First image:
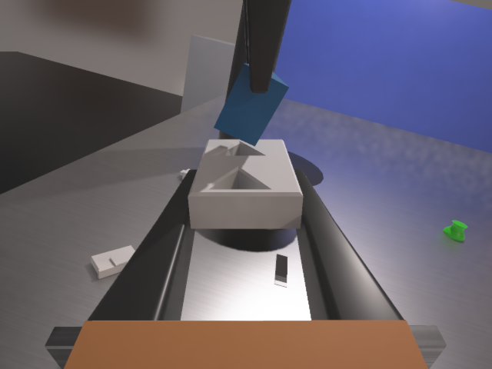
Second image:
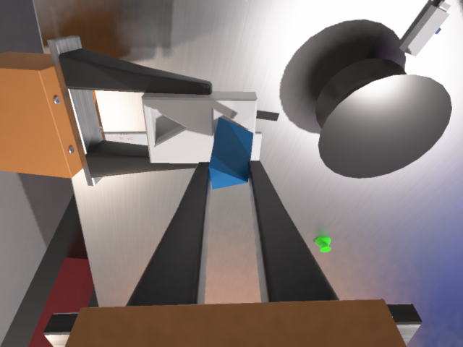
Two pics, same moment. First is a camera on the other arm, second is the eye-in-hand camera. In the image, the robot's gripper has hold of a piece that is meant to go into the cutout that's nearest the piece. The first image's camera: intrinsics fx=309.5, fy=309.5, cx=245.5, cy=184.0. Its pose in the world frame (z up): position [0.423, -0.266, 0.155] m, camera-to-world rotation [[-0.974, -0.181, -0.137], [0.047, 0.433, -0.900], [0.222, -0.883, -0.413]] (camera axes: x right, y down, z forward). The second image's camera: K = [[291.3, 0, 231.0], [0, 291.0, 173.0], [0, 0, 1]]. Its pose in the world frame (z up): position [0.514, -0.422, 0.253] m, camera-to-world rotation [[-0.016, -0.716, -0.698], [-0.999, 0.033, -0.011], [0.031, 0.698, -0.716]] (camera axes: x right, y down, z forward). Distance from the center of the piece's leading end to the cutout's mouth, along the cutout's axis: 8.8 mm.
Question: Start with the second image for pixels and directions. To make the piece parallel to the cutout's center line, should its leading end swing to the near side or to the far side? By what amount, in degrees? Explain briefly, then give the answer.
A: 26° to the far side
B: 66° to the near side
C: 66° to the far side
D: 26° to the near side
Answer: Leading end at (231, 131)
30 mm back along its center line: (224, 173)
If it were straight, that would be at (232, 154)
The difference has a component of 22.0 px to the far side
At about 1.66 px/mm, that's 22.0 / 1.66 = 13.3 mm
Its back end leans asin(13.3 / 30) = 26° that way, so its leading end points to the near side
=> A
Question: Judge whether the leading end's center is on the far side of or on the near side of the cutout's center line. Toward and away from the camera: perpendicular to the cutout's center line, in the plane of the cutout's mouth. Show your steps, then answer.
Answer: The second image: leading end at (231, 131), cutout at (224, 128)
The first image: leading end at (235, 131), cutout at (239, 150)
Let g be the gap along the axis, d the offset away from the second image's camera, and s the offset to the right in the second image
s ≈ 4.0 mm
In the second image it looks 1.5 mm out along the axis: 0.38 g + 0.92 d - 0.03 s = 1.5
In the first image it looks 9.7 mm out along the axis: 0.94 g + 0.01 d + 0.34 s = 9.7
Solving: g = 8.9 mm, d = -1.9 mm
=> Near side
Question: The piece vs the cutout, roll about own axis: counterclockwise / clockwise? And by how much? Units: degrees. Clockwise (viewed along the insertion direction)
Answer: Counterclockwise, 1°
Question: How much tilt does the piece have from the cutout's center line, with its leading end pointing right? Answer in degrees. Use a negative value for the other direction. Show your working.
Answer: Leading end at (231, 131)
30 mm back along its center line: (224, 173)
If it were straight, that would be at (232, 154)
The difference has a component of 8.8 px left
At about 1.91 px/mm, that's 8.8 / 1.91 = 4.6 mm
Its back end leans asin(4.6 / 30) = 9° that way, so its leading end points right
=> 9
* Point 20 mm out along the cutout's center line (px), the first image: (238, 112)
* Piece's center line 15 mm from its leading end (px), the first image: (247, 107)
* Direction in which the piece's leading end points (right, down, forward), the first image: [-0.45, 0.74, 0.51]
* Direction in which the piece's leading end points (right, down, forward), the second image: [0.13, -0.84, 0.53]
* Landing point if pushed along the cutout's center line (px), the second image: (230, 125)
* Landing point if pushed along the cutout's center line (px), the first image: (235, 147)
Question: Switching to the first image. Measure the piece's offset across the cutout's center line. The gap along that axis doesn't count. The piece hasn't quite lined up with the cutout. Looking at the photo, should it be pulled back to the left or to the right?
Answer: It should be pulled back to the right.
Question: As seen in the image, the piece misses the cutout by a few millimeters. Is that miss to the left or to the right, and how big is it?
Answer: To the left, 2.0 mm
